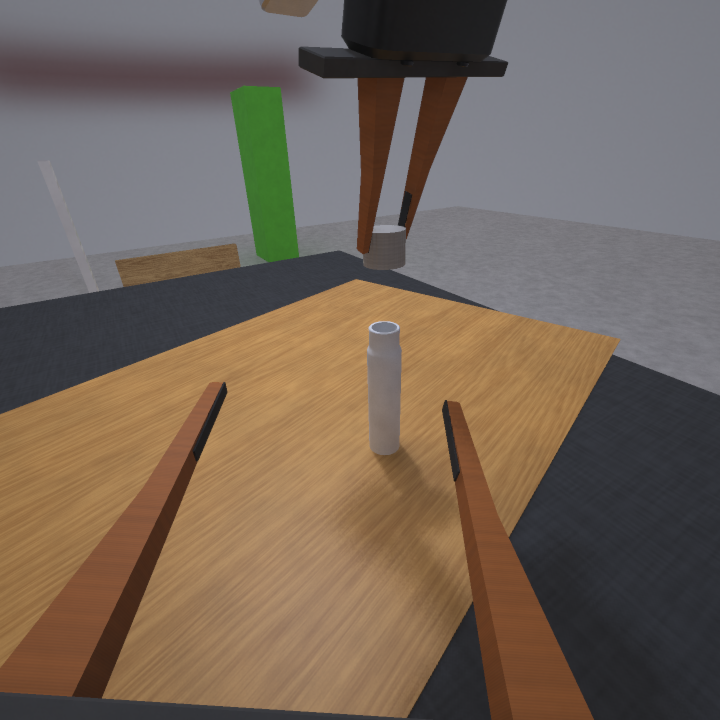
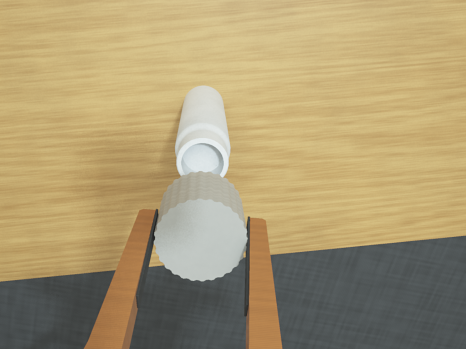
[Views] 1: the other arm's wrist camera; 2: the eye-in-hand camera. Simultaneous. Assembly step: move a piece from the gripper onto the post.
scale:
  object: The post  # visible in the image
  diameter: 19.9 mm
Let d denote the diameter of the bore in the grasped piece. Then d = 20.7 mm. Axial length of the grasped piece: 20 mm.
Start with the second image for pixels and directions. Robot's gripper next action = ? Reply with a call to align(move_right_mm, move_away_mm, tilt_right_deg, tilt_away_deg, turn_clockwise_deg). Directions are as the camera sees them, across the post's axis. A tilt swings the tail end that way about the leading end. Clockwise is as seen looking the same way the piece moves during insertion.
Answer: align(0.0, -0.1, 0, 0, 0)
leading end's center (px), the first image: (384, 264)
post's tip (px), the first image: (384, 327)
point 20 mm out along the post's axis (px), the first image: (384, 297)
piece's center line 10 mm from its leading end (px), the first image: (384, 246)
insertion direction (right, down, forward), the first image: [0.03, 0.87, 0.49]
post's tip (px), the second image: (202, 163)
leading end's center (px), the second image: (201, 208)
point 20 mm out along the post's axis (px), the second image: (202, 183)
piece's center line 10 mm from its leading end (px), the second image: (201, 224)
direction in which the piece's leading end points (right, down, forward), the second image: [-0.05, -0.36, 0.93]
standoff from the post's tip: 40.4 mm
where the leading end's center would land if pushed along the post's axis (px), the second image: (202, 163)
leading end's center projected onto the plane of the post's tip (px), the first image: (384, 327)
